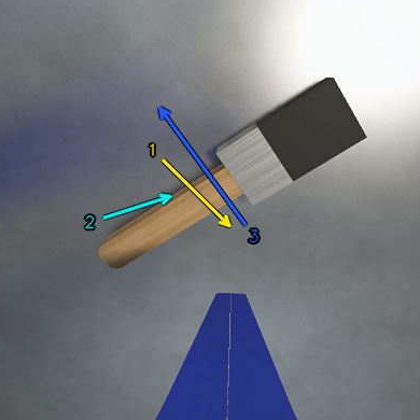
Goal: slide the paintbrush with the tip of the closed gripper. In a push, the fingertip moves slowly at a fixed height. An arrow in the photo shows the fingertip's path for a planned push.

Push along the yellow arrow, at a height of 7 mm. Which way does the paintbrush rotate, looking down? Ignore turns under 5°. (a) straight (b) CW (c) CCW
c
